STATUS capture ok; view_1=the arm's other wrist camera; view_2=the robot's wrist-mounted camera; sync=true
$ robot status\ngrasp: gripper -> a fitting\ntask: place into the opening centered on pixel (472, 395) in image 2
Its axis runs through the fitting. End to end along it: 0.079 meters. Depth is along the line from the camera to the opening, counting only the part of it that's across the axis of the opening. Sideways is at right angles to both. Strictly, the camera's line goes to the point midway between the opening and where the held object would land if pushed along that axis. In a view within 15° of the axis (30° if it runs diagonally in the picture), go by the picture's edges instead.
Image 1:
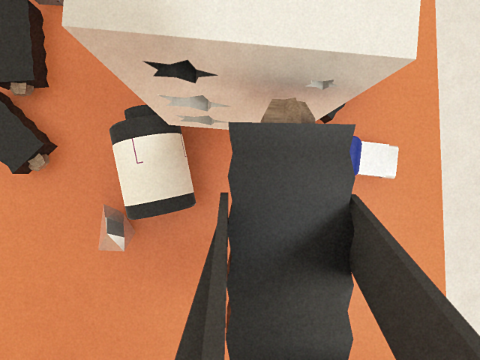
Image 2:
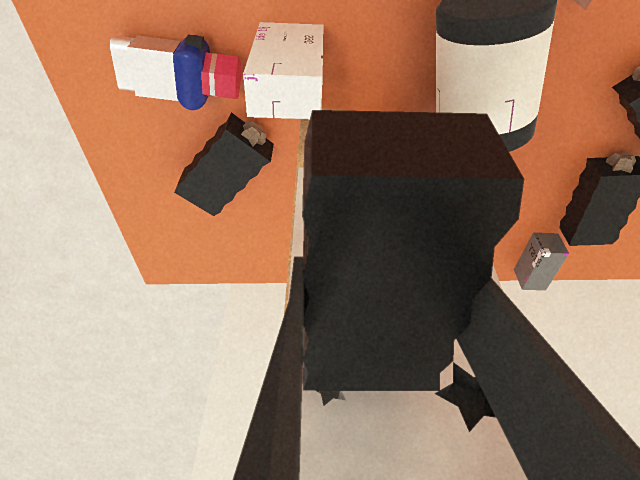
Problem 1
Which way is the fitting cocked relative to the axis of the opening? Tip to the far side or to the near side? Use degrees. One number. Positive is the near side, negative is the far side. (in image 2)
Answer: -2.1
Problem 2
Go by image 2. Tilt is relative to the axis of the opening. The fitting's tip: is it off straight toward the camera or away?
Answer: Away, by 2.1°.
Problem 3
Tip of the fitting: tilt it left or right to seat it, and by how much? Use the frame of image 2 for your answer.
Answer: Left by 2.8°
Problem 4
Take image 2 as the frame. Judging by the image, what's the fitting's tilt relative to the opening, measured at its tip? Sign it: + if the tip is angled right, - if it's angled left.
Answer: 2.8°
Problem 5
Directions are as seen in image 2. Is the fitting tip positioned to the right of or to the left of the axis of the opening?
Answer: left
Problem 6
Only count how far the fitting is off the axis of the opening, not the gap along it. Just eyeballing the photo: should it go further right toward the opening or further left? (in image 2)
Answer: It should go further right.
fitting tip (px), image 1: [286, 101]
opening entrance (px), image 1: [179, 71]
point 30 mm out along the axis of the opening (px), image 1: [172, 169]
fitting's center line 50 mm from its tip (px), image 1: [284, 256]
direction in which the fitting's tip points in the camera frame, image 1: [0.01, -1.00, 0.00]
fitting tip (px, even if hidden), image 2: [364, 368]
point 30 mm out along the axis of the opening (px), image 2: [509, 342]
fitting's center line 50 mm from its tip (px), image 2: [386, 254]
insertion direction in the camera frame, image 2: [-0.09, 0.72, 0.69]
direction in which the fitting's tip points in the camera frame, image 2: [-0.03, 0.72, 0.70]
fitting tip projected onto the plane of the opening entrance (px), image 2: [362, 377]
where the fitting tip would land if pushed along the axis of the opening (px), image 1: [287, 85]
